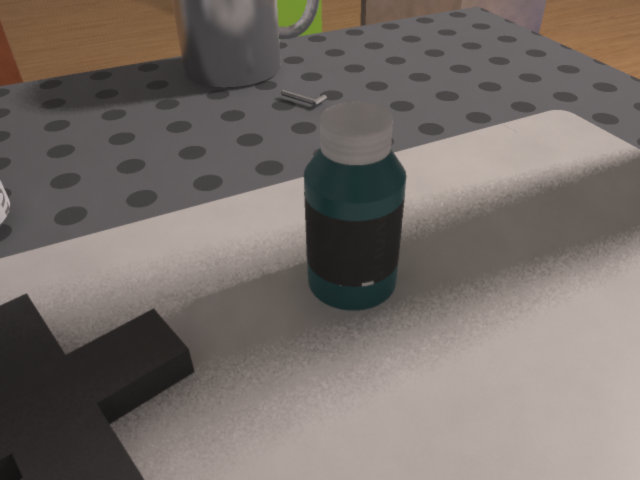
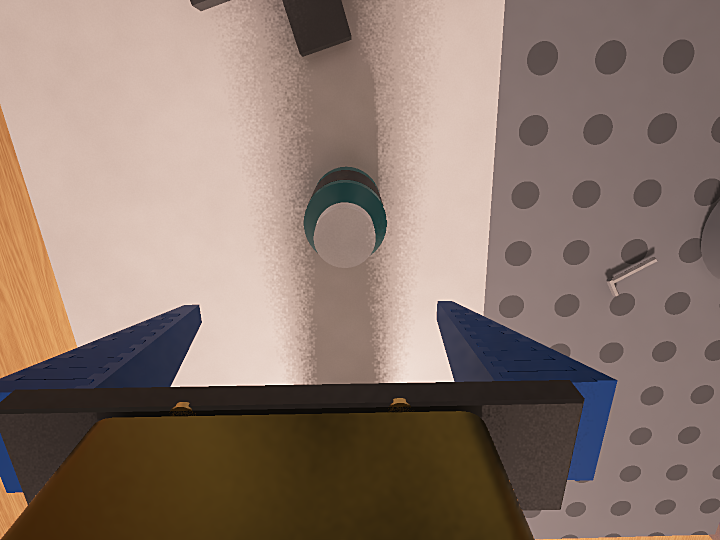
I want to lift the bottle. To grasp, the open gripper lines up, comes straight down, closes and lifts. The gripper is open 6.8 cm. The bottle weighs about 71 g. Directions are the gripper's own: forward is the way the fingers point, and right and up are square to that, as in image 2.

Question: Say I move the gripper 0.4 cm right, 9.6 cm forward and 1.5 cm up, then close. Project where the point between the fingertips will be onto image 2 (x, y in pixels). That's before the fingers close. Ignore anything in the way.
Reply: (340, 194)

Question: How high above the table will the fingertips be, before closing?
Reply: 6.3 cm

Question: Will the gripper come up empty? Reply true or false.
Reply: true

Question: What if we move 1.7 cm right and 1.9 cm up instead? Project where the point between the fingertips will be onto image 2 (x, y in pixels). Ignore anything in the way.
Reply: (380, 247)

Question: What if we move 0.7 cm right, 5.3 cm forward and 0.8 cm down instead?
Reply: (347, 271)

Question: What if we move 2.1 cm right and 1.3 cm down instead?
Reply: (389, 349)

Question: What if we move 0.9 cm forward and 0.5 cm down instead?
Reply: (321, 312)

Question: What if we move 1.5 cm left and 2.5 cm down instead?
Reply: (274, 386)

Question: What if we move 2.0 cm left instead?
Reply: (249, 312)

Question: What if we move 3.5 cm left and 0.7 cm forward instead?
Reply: (205, 303)

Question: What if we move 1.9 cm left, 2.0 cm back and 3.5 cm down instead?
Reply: (248, 460)
